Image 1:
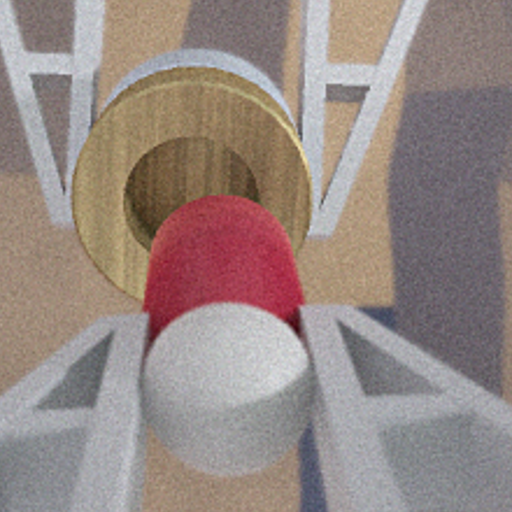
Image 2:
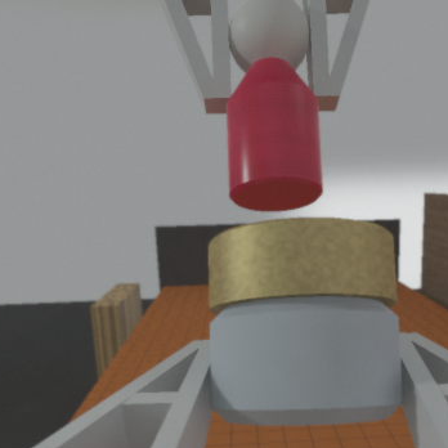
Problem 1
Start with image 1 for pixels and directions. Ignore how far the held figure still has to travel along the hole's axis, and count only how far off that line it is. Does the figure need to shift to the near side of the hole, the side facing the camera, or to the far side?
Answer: near
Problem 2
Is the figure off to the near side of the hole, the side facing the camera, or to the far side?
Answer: far
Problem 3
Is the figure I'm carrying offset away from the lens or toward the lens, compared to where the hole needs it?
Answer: It's offset away from the lens.
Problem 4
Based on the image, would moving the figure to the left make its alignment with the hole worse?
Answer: No
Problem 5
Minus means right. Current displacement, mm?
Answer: -3.2 mm
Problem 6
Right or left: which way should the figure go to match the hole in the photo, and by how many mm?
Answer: Left, 3.2 mm
